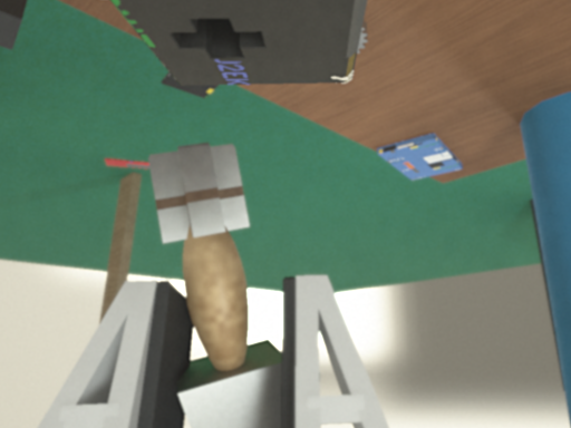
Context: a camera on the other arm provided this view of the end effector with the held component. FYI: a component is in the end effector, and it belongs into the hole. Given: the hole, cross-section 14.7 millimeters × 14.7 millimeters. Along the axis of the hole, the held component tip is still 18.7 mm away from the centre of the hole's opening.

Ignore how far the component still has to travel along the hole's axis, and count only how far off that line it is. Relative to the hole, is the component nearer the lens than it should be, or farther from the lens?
Farther

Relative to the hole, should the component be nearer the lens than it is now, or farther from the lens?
Nearer

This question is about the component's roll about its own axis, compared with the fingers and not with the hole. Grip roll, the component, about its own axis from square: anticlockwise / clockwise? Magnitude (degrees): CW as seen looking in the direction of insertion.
clockwise, 17 deg

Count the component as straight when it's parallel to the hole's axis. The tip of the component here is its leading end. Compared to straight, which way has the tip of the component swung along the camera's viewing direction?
Toward the camera

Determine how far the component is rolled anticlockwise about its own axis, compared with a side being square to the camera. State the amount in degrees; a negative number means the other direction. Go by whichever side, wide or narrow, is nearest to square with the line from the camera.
-4

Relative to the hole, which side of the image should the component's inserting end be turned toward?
Right

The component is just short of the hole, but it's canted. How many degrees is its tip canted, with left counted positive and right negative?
+10°

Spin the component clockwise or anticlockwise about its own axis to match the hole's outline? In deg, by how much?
anticlockwise, 17 deg

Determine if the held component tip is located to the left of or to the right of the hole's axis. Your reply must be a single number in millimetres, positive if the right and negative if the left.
-4
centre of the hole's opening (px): (219, 40)
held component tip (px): (191, 151)
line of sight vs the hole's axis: 65 deg
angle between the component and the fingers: 26 deg
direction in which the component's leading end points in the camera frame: [-0.19, -0.98, 0.05]
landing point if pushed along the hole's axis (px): (193, 44)
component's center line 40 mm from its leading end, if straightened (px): (188, 408)
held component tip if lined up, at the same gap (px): (218, 149)
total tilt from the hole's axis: 11 deg
